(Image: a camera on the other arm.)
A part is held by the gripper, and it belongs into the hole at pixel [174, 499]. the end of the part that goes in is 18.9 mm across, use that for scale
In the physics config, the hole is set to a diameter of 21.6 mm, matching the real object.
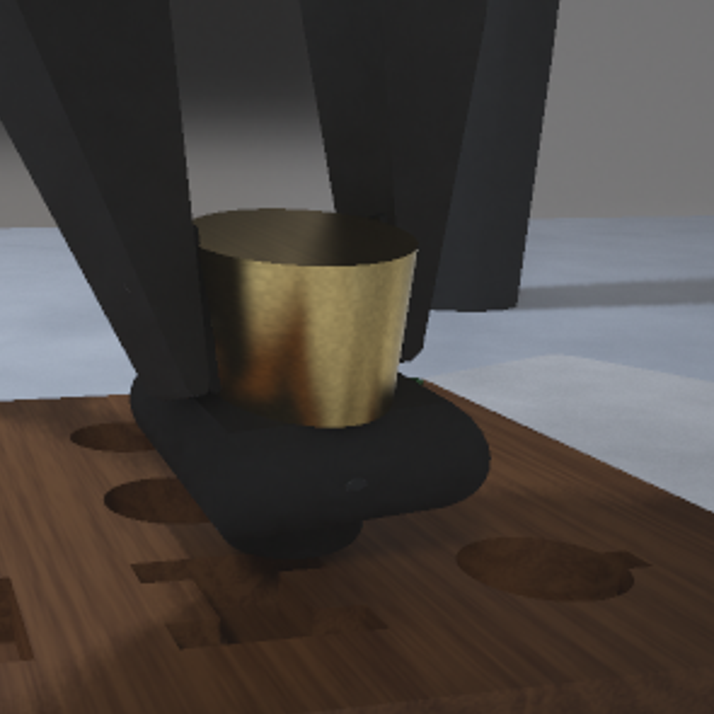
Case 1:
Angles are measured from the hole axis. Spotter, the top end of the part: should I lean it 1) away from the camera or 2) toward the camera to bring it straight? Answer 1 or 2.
1
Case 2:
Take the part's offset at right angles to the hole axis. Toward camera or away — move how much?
19 mm away from the camera.
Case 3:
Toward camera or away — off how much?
19 mm toward the camera.
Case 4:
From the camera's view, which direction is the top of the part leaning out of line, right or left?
Left
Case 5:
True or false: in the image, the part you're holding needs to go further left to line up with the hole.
True
